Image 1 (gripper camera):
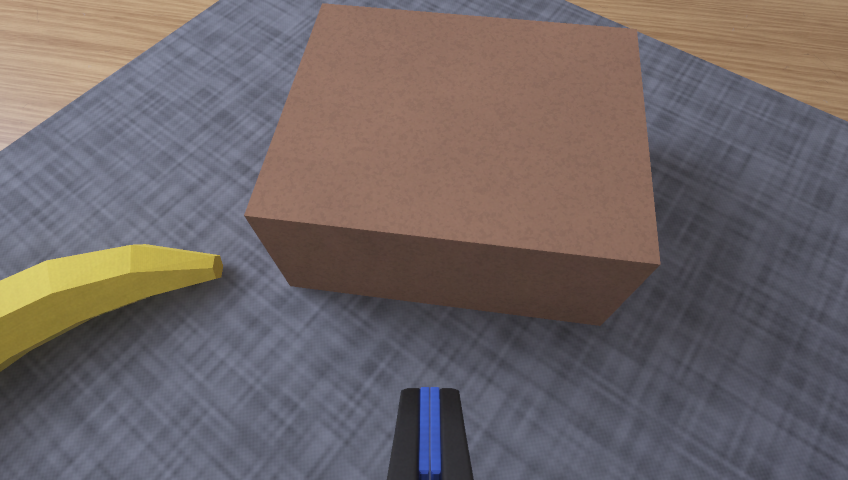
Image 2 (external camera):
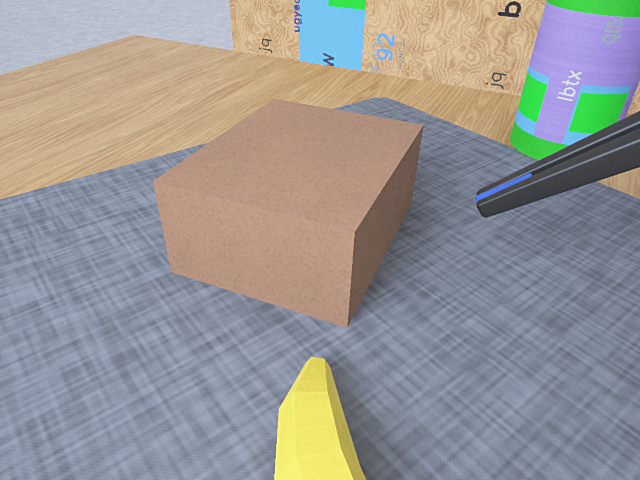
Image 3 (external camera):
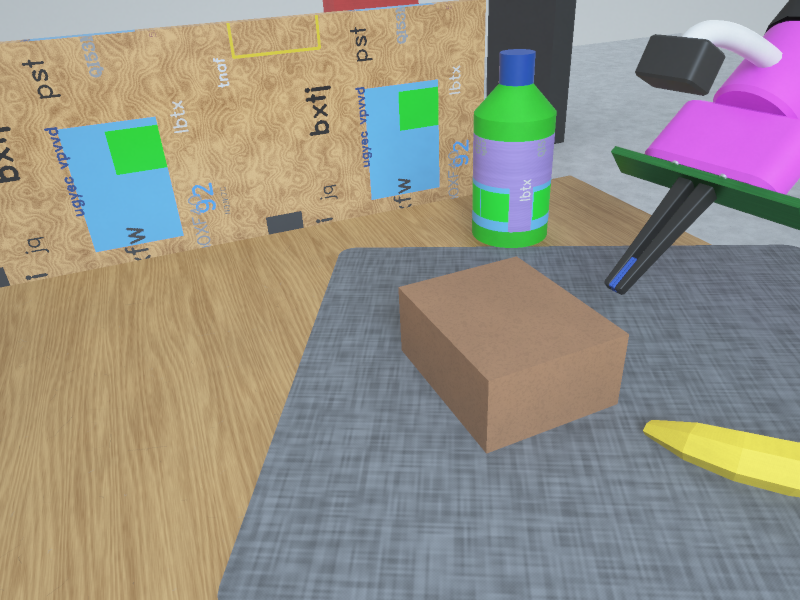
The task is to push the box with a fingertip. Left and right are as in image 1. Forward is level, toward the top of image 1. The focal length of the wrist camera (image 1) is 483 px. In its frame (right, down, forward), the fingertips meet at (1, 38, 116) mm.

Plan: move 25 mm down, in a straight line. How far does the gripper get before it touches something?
All the way

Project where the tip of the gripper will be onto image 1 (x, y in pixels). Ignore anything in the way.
(430, 414)

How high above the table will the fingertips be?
13 mm

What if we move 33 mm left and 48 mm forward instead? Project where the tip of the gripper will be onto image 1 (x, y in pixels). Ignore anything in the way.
(313, 226)

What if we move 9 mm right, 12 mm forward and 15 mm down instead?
(462, 362)
